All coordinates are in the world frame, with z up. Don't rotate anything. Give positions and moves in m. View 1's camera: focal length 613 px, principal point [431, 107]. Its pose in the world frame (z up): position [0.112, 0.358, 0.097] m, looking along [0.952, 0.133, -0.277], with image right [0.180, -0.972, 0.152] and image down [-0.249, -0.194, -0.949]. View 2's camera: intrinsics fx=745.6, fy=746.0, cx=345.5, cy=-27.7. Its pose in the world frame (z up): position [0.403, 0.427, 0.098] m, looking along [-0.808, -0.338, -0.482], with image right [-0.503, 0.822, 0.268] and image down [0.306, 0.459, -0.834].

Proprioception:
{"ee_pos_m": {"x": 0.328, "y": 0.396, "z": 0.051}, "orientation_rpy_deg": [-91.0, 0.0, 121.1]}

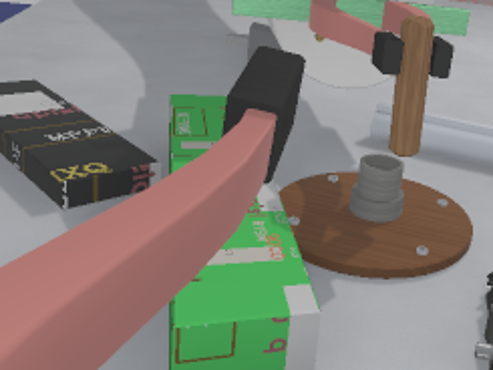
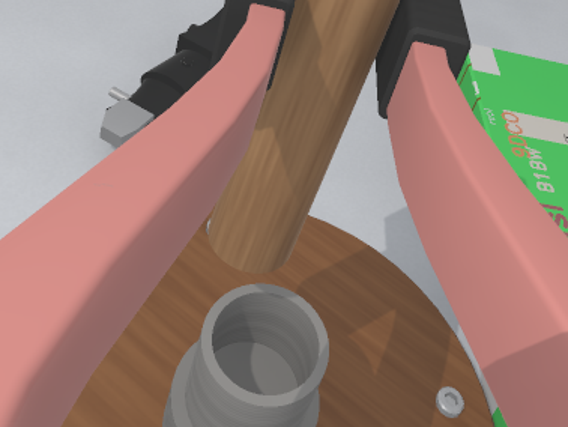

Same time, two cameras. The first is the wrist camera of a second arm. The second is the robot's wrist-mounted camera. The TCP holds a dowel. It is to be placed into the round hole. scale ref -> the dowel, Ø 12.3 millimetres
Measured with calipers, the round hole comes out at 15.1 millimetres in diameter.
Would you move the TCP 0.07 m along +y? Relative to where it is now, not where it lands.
{"x": 0.000, "y": 0.070, "z": 0.000}
